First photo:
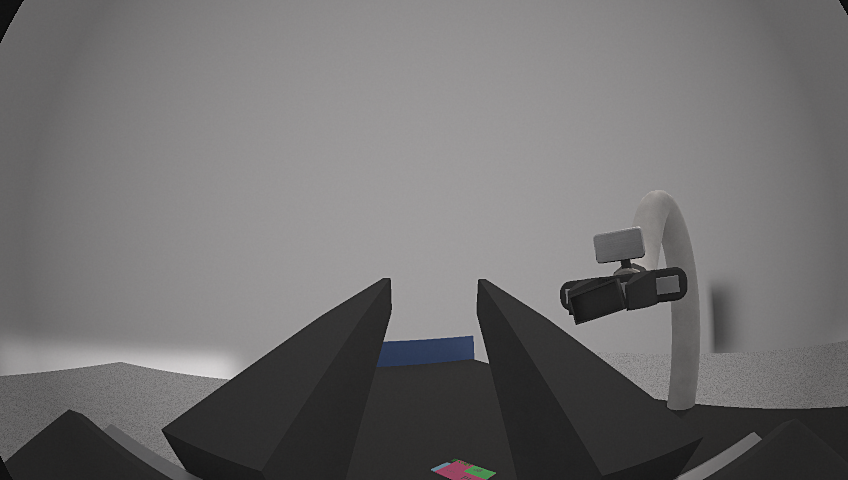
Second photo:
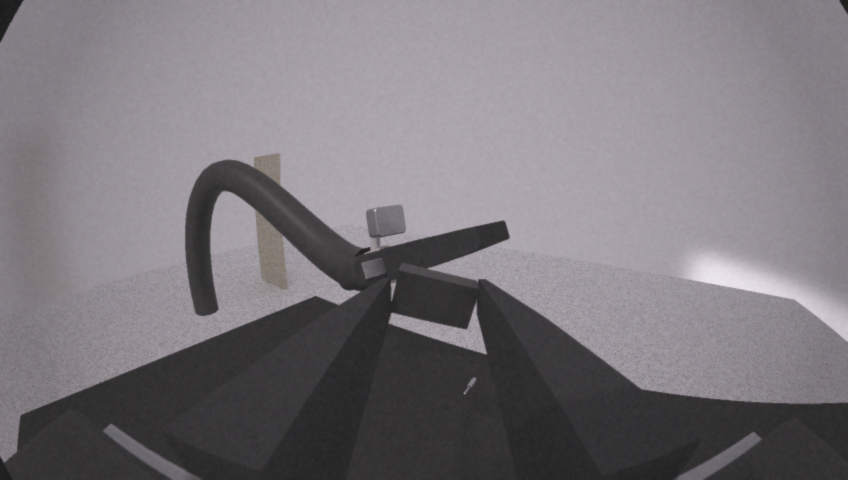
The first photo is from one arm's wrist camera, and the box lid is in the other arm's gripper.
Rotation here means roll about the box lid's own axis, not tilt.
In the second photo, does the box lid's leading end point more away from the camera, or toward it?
Away
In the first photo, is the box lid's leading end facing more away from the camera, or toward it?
Toward
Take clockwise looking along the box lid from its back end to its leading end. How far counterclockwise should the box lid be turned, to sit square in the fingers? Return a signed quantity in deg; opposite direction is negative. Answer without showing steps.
13
